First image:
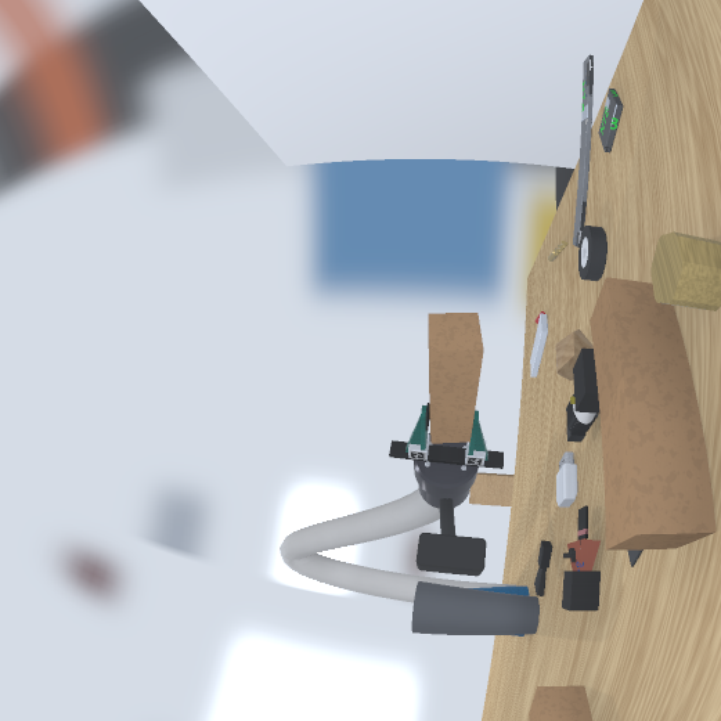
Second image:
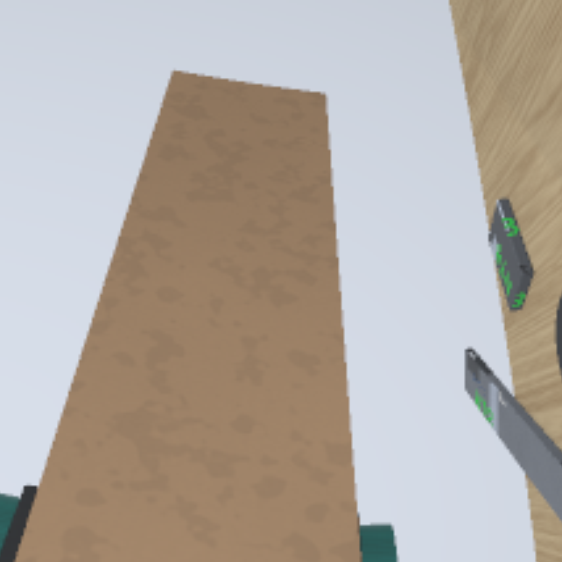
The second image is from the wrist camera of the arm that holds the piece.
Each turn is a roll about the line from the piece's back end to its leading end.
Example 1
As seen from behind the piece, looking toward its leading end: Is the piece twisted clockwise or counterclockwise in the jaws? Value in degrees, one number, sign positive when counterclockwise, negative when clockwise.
-9
